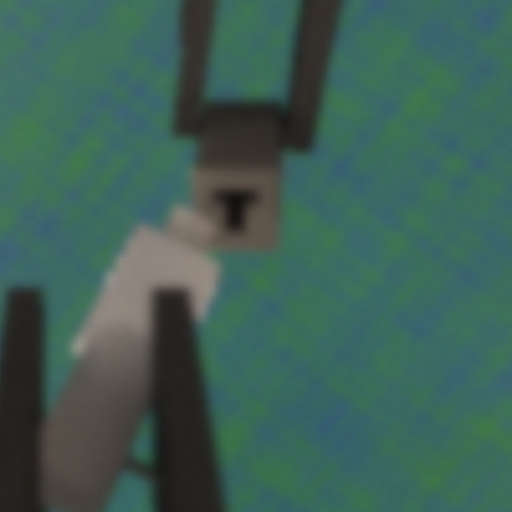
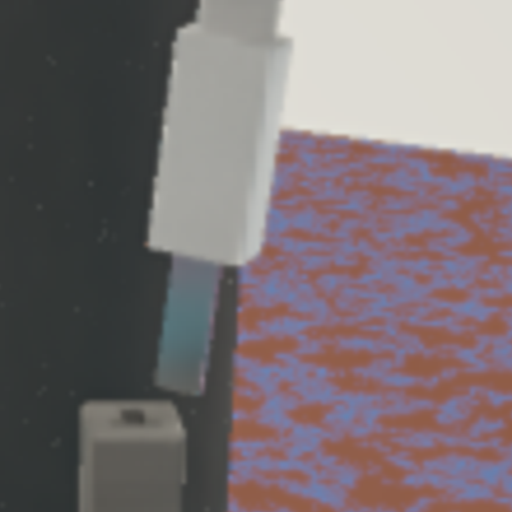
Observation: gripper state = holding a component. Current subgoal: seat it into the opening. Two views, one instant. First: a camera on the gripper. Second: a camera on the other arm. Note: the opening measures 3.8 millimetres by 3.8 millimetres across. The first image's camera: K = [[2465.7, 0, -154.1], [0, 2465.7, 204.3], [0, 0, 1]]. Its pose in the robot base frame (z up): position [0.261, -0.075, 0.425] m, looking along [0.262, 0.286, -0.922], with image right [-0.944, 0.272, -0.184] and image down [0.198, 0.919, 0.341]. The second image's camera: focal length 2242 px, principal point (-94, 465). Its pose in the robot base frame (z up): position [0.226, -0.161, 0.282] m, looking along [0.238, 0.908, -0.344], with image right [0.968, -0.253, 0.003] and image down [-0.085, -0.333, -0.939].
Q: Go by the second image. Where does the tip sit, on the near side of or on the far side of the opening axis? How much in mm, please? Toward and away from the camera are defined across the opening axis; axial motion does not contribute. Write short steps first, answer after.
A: The second image: tip at (183, 385), opening at (133, 416)
The first image: tip at (186, 231), opening at (235, 211)
Let g be the gap along the axis, d the offset away from the second image's camera, and s the offset to the right in the second image
s ≈ 3.8 mm
In the second image it looks 2.6 mm out along the axis: 0.93 g + 0.36 d = 2.6
In the first image it looks 2.2 mm out along the axis: 0.3 g + 0.95 d - 0.04 s = 2.2
Solving: g = 2.1 mm, d = 1.8 mm
So: 1.8 mm to the far side
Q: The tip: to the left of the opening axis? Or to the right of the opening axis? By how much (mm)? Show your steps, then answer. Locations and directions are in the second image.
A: Tip at (183, 385), opening at (133, 416)
Gap along the axis ≈ 2.1 mm
Pushed straight in, it lands at (182, 410)
Its miss has a component of 48.9 px right
Scale that way ≈ 12.92 px/mm
Offset = 48.9 / 12.92 = 3.8 mm
So: 3.8 mm right
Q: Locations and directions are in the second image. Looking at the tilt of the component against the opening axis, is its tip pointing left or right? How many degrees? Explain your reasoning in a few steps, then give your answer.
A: Tip at (183, 385)
20 mm back along its center line: (221, 134)
If it were straight, that would be at (196, 133)
The difference has a component of 24.8 px right
At about 13.56 px/mm, that's 24.8 / 13.56 = 1.8 mm
Its rear end leans asin(1.8 / 20) = 5° that way, so its tip points left
So: 5° left
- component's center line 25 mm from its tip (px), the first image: (137, 332)
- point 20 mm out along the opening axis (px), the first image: (226, 289)
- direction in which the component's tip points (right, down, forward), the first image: [0.27, -0.29, 0.92]
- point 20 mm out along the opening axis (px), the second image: (143, 165)
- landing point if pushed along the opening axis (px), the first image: (187, 223)
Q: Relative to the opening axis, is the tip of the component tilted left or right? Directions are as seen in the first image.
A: right
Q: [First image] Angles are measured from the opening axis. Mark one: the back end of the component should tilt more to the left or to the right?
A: right
